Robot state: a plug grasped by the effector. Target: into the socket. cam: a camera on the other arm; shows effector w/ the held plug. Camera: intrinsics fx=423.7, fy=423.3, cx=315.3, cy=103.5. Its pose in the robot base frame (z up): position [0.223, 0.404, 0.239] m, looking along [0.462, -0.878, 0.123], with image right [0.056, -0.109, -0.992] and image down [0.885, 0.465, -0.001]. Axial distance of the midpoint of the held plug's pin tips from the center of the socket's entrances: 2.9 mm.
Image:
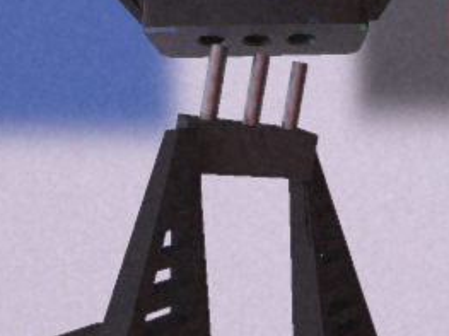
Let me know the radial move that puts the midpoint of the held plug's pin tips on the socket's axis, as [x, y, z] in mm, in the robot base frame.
[-2.1, 2.4, 0.7]
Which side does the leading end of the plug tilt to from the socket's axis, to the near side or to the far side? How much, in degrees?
near side, 17°
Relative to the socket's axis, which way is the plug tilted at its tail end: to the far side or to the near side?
far side
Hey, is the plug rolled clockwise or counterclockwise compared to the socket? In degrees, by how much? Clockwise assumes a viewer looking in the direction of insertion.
clockwise, 27°
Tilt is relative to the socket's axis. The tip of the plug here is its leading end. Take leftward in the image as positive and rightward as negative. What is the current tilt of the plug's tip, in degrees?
-10°
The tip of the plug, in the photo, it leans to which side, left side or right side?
right
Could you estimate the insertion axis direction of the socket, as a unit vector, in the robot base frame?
[-0.75, -0.66, 0.07]
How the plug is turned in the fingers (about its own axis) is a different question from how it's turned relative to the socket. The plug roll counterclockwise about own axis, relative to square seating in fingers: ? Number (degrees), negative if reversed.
24
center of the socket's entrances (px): [256, 40]
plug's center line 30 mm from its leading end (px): [244, 160]
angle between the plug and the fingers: 18°
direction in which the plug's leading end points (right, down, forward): [0.17, -0.98, -0.03]
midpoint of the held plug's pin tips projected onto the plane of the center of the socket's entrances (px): [262, 44]
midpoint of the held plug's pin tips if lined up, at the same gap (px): [256, 50]
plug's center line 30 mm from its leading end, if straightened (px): [263, 163]
